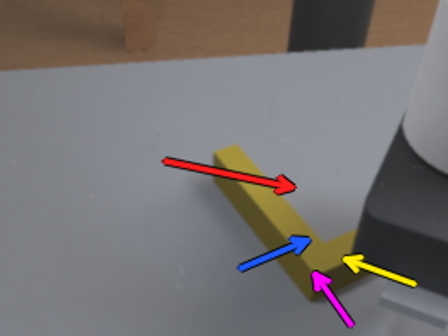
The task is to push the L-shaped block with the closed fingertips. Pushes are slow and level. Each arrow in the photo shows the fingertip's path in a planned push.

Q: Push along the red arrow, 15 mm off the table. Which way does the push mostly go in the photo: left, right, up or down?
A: right

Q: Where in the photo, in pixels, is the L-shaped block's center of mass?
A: [286, 225]

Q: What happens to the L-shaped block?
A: It slides, and turns clockwise by about 35° (seen from above).
